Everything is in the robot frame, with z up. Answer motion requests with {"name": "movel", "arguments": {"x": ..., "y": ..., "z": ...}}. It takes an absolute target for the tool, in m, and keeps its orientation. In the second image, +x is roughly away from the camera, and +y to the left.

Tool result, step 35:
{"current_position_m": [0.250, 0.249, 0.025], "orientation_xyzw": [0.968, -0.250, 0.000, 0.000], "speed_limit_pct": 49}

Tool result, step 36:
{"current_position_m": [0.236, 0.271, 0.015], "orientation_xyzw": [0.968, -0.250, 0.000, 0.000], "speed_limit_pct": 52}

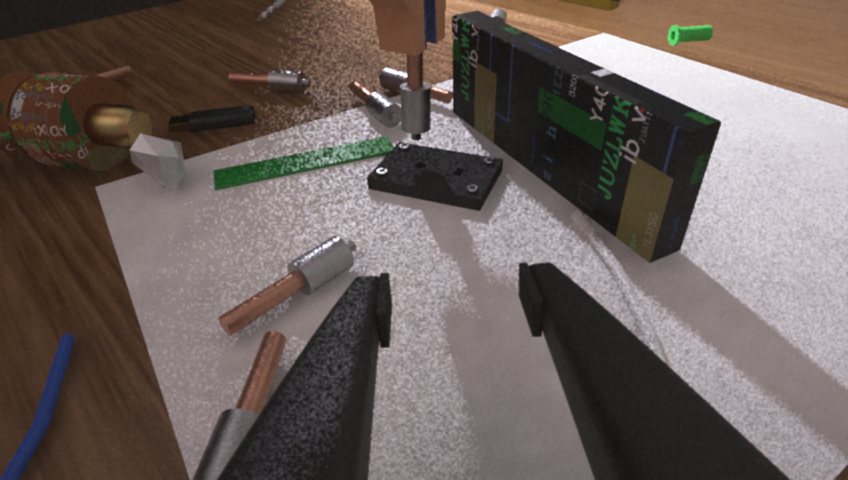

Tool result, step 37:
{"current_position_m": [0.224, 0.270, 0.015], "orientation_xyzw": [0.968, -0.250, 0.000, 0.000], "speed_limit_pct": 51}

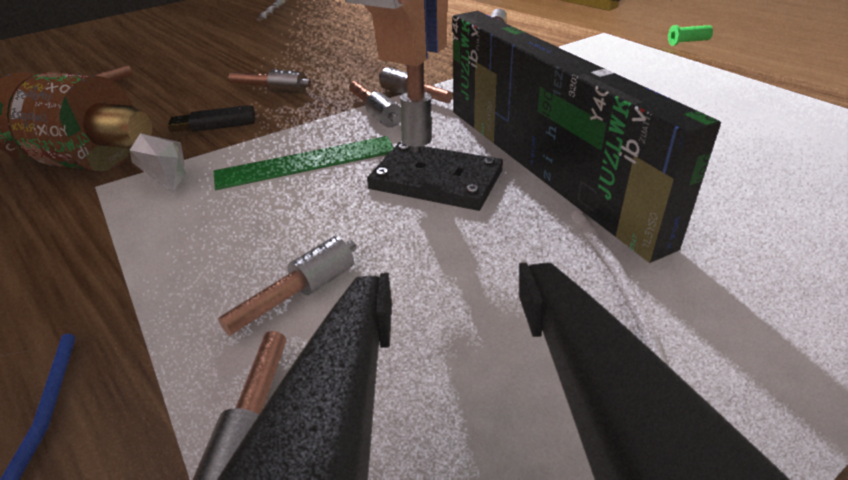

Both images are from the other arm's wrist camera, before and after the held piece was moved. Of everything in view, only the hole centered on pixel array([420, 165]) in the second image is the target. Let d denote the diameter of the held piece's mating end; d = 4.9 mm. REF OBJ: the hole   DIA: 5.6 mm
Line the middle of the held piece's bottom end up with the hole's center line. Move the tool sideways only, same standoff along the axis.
{"name": "movel", "arguments": {"x": 0.228, "y": 0.269, "z": 0.015}}
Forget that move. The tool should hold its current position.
{"name": "movel", "arguments": {"x": 0.224, "y": 0.270, "z": 0.015}}
